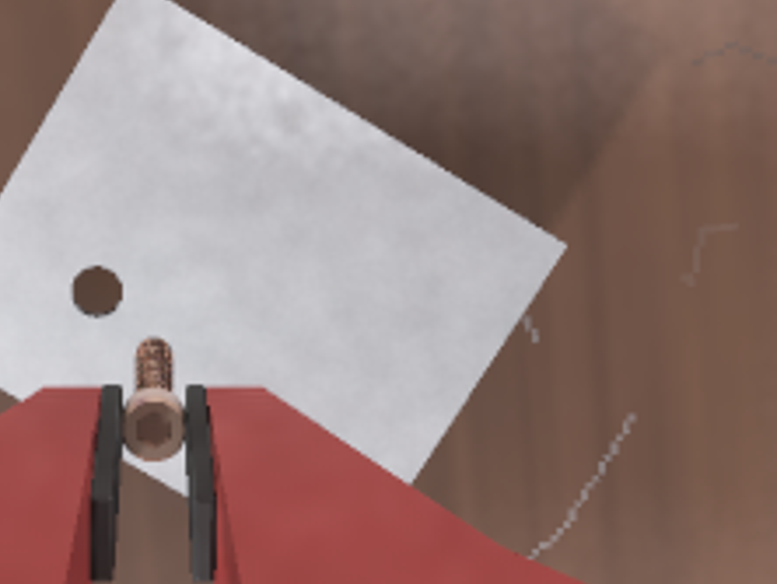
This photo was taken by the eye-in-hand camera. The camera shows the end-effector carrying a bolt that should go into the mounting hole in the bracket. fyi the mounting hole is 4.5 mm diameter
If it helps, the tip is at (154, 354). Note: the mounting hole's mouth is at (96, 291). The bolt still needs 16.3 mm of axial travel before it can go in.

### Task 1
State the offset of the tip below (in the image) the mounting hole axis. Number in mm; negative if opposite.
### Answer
+2

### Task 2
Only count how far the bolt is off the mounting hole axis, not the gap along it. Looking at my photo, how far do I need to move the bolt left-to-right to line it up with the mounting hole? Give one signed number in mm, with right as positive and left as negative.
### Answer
-5 mm

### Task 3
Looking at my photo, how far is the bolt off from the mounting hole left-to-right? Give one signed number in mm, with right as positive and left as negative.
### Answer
+5 mm
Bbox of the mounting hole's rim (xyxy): [71, 266, 122, 317]
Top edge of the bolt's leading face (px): (154, 336)
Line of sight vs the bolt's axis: 12°
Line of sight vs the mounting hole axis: 10°
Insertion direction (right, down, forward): [-0.01, -0.24, 0.97]
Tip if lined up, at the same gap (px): (91, 328)
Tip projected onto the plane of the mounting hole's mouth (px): (154, 315)
